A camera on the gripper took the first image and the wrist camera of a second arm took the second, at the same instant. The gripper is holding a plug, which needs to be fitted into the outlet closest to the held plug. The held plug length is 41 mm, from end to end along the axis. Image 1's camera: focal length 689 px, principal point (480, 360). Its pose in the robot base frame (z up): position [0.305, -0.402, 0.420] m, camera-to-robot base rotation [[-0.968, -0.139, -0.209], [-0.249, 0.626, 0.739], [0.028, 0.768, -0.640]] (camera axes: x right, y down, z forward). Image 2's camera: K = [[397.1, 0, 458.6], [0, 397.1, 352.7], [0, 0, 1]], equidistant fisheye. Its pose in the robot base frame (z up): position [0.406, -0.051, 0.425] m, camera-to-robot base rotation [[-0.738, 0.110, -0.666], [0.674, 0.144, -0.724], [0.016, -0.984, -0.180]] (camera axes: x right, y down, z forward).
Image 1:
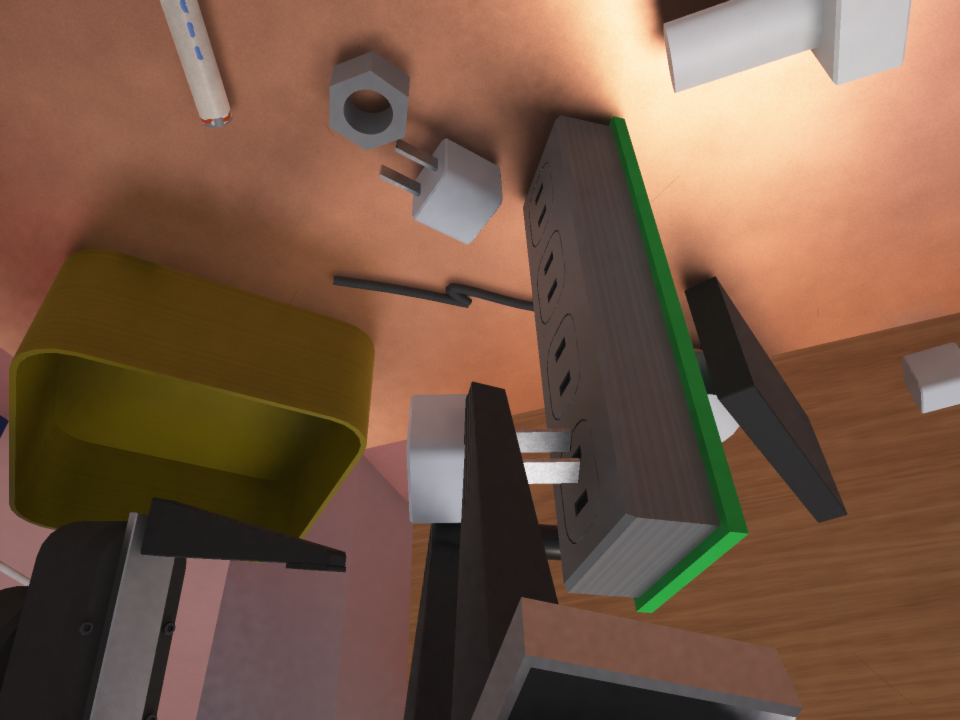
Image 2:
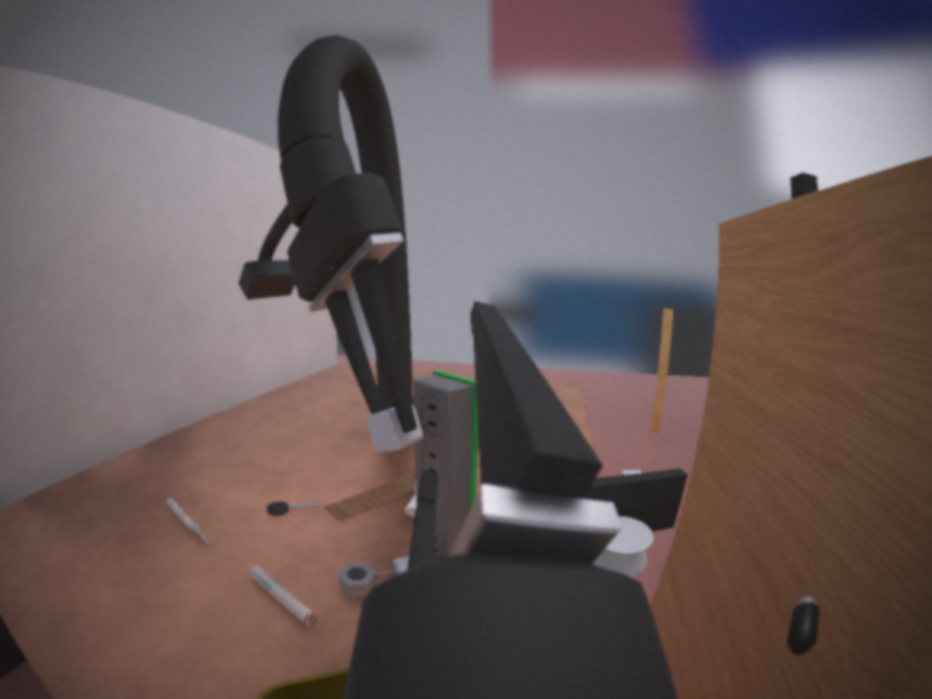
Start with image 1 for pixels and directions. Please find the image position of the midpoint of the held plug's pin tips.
(575, 454)
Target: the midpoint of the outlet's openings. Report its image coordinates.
(577, 480)
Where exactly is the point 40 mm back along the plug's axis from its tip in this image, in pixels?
(414, 457)
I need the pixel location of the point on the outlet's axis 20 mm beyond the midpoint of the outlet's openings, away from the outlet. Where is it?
(502, 472)
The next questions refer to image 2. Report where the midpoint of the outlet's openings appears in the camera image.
(432, 415)
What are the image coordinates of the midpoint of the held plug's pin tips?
(422, 417)
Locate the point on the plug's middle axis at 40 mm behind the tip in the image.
(382, 432)
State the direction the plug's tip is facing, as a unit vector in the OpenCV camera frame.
[0.57, -0.13, 0.81]
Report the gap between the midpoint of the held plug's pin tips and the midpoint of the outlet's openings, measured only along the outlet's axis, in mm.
3.1 mm
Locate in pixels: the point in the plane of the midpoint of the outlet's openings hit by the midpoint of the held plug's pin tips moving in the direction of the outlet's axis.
(425, 416)
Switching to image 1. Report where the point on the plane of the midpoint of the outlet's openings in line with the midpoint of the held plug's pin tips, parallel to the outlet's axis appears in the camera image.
(587, 456)
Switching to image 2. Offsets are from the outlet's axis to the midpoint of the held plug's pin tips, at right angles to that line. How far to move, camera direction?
7.9 mm toward the camera.
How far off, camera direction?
7.9 mm too far from the camera.
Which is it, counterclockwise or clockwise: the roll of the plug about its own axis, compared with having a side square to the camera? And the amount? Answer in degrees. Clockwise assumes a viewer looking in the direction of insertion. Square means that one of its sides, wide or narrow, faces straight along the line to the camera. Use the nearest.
Can't tell exactly from this view: probably between 11 degrees clockwise and 19 degrees counterclockwise. I'd look again from closer, or from another side.
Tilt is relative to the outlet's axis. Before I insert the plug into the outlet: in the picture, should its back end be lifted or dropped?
Lifted
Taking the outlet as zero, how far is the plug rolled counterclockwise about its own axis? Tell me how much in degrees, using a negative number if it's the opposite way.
22
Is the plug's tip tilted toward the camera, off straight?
No.
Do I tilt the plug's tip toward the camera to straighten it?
Yes.
